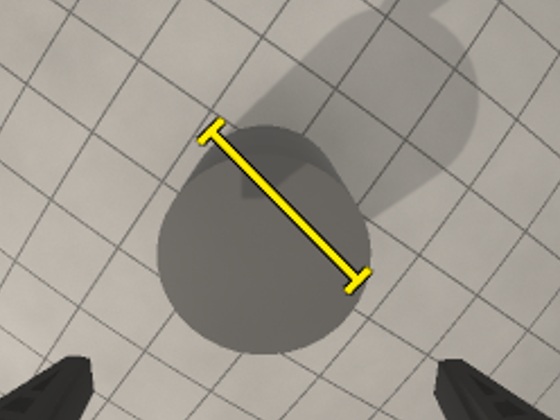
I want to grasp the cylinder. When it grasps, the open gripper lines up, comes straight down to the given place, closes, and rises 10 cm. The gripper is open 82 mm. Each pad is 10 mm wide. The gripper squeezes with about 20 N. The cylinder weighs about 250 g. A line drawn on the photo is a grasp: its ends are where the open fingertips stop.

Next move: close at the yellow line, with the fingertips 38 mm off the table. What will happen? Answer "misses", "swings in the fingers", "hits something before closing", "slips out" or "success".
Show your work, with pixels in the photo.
Open fingertips: (210, 131) and (357, 280)
Way in: clear.
The fingers overlap it by 39 mm from their tips.
Width at the pads: 66 mm
Once gripped, the pads press on it about 10° from head-on.
Weight: about 250 g
Center of mass: (264, 226), 11 mm horizontally from the middle of where it's gripped
The pads can hold that.
Answer: success
